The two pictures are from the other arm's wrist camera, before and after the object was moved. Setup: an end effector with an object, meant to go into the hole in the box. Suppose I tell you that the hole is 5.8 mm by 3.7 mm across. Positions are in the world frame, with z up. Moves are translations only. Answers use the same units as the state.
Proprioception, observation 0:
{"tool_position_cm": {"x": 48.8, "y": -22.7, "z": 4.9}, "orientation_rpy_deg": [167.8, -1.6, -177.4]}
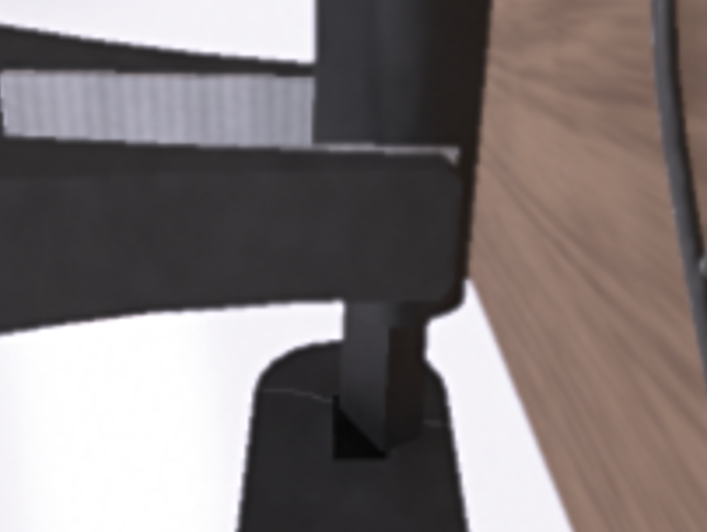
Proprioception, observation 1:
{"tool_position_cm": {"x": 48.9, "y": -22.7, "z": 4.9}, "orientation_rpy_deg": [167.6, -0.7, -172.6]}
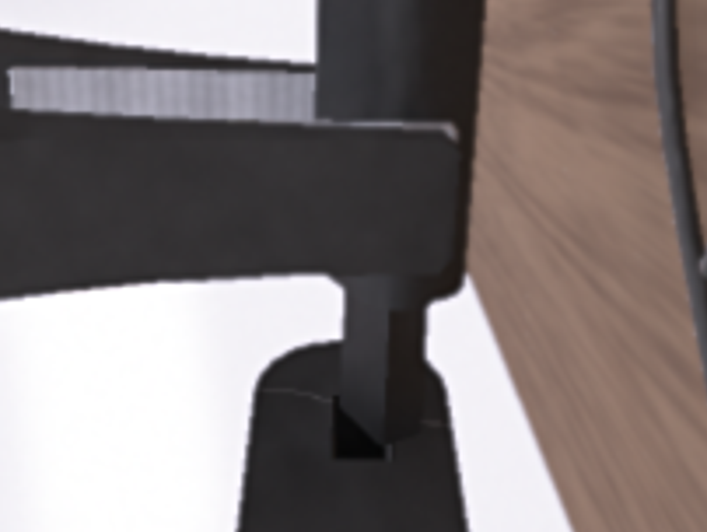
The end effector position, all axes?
{"x": 48.9, "y": -22.7, "z": 4.9}
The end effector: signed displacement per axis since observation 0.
{"x": 0.1, "y": 0.0, "z": 0.0}
